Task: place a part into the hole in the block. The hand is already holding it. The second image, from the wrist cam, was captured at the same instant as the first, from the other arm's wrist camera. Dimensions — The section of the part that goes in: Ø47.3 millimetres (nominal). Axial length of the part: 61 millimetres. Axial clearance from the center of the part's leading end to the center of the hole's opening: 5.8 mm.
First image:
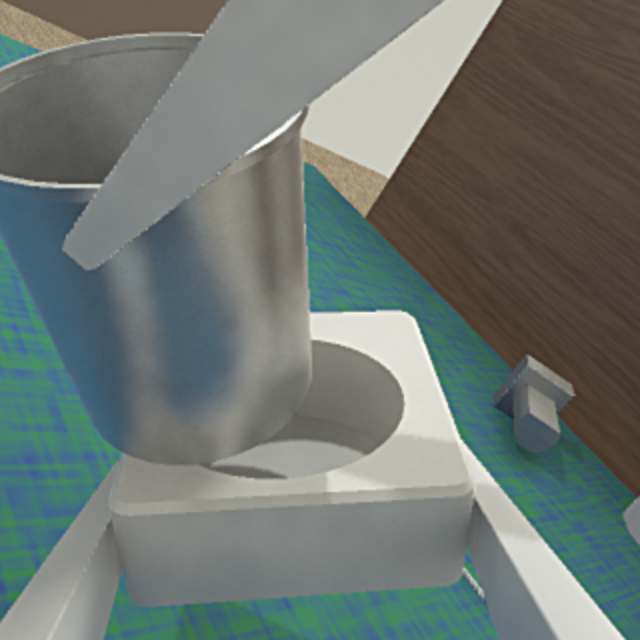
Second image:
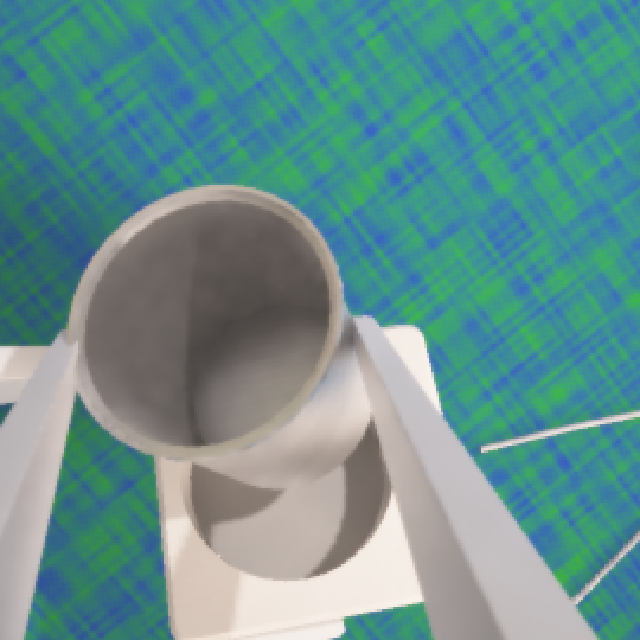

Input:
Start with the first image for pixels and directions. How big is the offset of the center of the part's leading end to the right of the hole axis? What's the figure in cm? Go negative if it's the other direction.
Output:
-1.68
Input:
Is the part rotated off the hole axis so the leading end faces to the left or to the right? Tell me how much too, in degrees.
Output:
Right, 4°
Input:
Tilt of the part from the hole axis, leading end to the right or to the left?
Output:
Right
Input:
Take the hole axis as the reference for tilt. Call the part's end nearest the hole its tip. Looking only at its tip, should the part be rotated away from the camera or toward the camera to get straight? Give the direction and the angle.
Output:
Toward the camera, 13°
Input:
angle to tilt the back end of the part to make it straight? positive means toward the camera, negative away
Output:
-13°
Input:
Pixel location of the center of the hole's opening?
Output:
(282, 397)
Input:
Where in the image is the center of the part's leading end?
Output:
(201, 375)
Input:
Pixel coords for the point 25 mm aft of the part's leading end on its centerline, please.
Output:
(178, 282)
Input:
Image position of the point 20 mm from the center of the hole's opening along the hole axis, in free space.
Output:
(278, 316)
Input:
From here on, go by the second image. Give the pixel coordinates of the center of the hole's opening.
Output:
(287, 464)
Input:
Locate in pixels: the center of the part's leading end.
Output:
(281, 391)
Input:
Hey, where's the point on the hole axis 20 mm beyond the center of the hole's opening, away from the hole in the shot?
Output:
(287, 450)
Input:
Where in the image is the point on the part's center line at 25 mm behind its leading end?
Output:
(253, 364)
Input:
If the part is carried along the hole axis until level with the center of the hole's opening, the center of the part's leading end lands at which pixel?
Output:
(281, 396)
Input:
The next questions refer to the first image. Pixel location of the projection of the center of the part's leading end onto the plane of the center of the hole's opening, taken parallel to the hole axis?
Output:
(204, 397)
